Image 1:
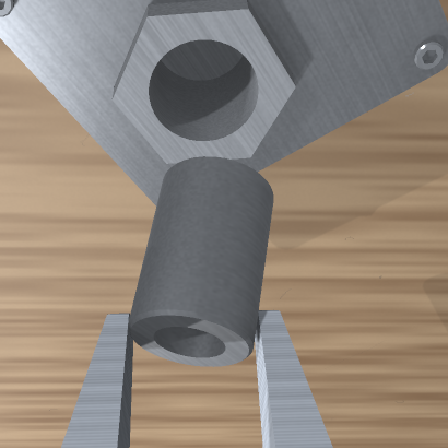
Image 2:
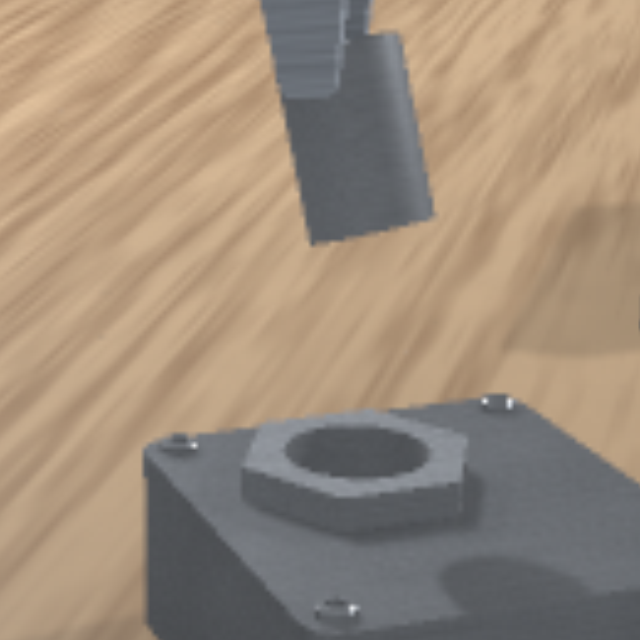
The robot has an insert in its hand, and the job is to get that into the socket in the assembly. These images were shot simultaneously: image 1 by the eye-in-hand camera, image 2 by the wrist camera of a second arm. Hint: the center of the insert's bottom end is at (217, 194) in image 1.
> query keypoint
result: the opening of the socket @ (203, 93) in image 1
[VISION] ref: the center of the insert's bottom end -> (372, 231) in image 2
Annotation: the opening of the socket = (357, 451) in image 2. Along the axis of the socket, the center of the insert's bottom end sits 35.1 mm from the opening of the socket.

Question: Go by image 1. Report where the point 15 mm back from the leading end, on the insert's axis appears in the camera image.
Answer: (202, 272)
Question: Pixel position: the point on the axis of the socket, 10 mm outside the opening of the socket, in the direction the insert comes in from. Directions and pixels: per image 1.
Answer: (205, 119)
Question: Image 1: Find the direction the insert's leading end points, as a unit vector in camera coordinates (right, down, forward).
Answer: [0.16, -0.87, 0.46]
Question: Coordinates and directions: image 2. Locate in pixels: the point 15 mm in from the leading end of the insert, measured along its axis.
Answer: (352, 128)
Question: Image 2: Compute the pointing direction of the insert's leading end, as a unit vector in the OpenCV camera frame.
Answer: [0.22, 0.96, 0.18]
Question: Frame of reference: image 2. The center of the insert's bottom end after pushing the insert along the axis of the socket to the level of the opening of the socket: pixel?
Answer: (362, 455)
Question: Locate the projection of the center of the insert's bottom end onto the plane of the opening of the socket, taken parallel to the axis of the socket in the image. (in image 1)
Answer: (210, 88)
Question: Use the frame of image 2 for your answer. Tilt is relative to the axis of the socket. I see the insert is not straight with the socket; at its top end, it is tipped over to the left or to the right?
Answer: It is tipped to the left.
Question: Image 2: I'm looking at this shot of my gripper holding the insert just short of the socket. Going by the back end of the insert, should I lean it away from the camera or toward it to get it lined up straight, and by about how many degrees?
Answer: Toward the camera, 13.5°
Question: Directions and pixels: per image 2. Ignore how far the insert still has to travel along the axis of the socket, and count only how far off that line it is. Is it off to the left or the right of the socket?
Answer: right
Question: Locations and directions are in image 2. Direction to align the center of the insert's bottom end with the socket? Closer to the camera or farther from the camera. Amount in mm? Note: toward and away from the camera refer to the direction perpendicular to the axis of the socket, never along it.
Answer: 2 mm farther
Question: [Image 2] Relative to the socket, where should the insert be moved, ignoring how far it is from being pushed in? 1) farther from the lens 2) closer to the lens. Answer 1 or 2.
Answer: 1
